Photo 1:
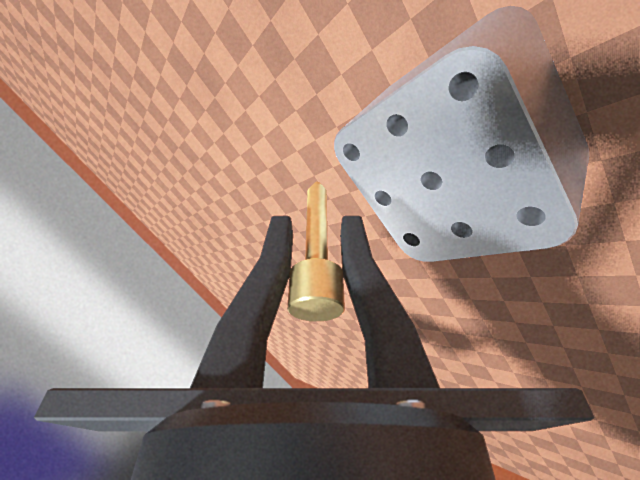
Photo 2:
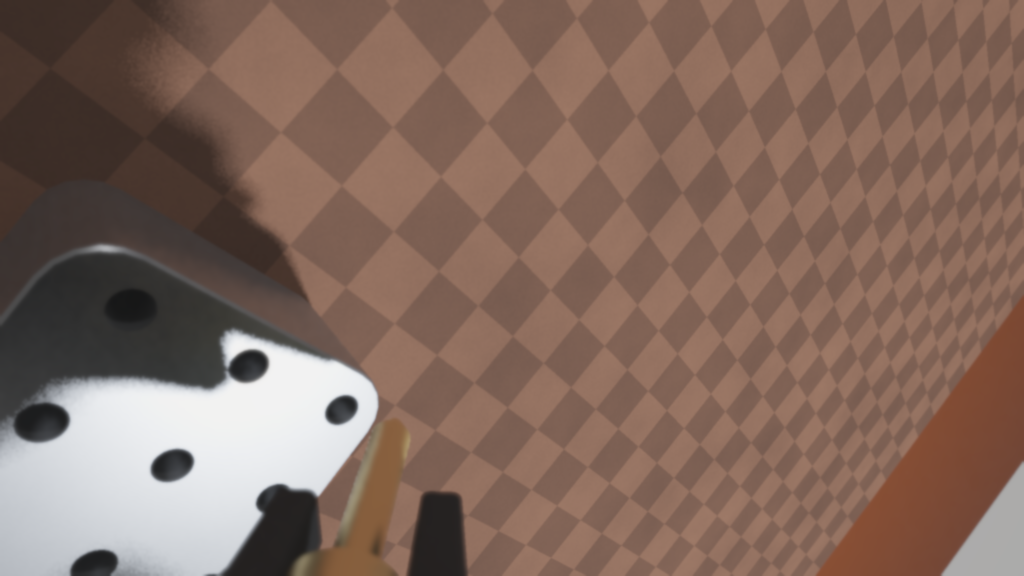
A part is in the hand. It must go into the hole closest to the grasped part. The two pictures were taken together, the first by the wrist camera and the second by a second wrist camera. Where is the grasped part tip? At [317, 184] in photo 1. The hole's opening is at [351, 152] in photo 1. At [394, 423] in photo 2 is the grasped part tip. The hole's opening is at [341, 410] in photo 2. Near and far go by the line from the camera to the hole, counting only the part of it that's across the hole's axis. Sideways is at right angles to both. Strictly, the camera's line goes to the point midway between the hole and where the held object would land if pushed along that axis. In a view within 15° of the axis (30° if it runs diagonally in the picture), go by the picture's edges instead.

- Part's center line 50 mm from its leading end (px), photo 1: [316, 297]
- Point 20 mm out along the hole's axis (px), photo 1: [325, 178]
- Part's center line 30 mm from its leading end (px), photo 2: [362, 533]
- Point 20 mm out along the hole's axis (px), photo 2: [377, 461]
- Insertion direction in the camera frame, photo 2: [-0.55, -0.37, 0.75]
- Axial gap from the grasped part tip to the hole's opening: 18.4 mm
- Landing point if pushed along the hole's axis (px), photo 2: [360, 380]
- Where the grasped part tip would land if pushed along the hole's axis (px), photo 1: [340, 161]

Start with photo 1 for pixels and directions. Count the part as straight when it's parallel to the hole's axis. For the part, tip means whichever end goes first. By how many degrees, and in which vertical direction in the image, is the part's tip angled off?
28.7° up

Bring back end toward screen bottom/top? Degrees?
Toward screen top, 28.7°

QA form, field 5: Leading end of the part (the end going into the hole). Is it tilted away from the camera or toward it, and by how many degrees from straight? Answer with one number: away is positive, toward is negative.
17.9°

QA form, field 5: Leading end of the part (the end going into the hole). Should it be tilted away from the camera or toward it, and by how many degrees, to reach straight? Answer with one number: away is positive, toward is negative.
-17.9°

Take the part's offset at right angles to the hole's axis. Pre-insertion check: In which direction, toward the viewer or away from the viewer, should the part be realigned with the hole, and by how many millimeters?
Toward the viewer, 7.8 mm

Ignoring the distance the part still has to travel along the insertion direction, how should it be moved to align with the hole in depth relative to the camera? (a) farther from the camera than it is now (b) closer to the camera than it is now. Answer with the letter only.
b
